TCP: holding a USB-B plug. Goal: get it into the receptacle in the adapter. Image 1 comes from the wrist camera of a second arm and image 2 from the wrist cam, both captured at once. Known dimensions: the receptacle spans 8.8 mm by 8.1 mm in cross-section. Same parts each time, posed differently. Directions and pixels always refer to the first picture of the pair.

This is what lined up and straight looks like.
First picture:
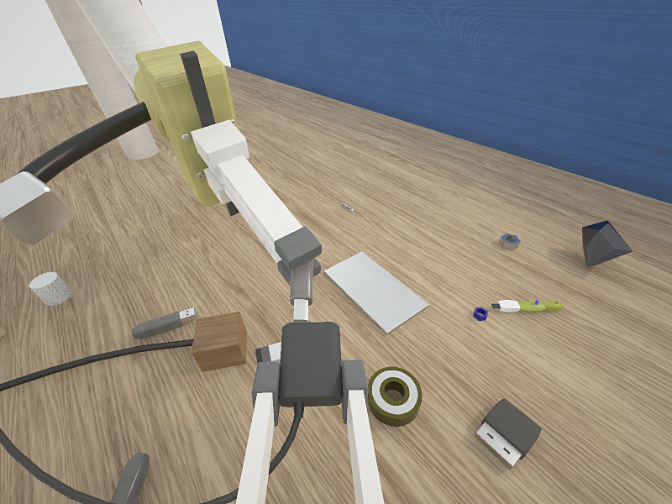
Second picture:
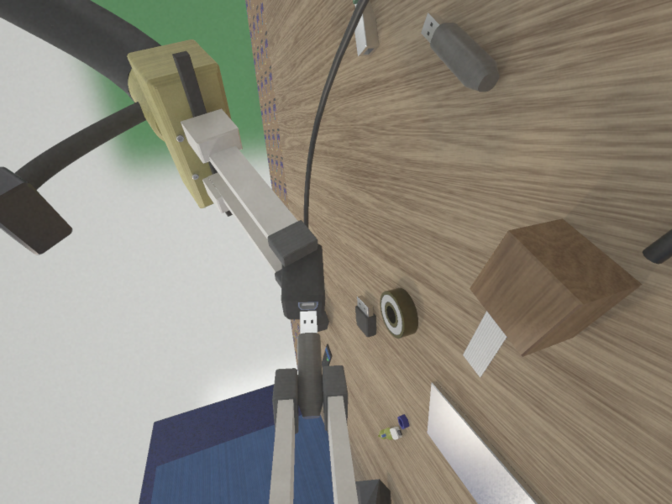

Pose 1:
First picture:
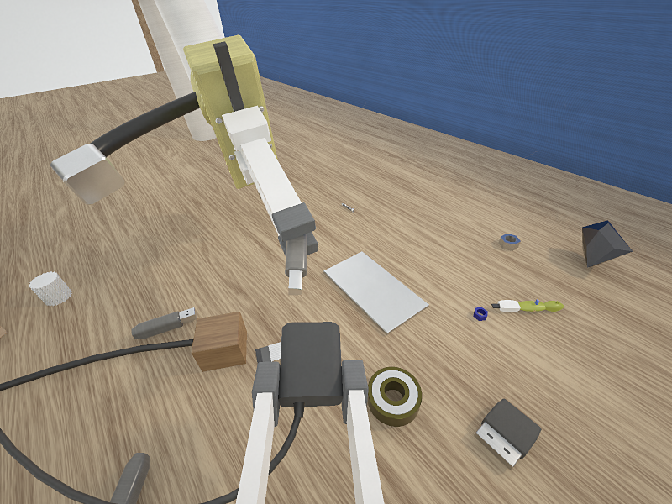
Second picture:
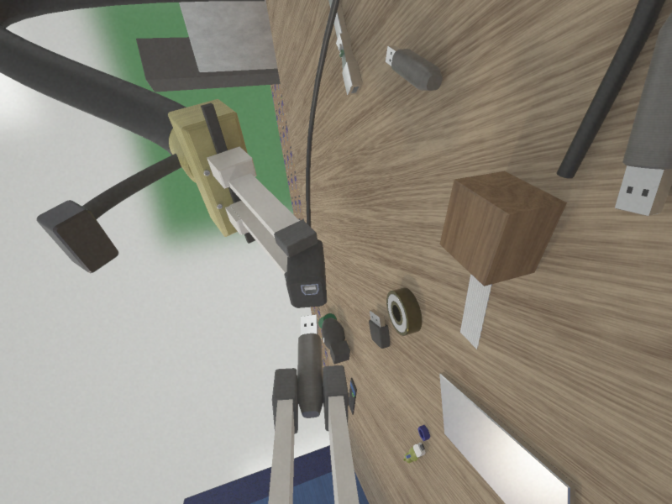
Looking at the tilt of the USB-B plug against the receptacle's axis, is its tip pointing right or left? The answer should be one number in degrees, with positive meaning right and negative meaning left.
0
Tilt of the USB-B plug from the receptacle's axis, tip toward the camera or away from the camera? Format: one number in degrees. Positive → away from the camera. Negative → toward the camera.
0
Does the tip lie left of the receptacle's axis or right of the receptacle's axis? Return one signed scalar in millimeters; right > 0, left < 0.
-3.4
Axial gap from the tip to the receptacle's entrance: 22.4 mm
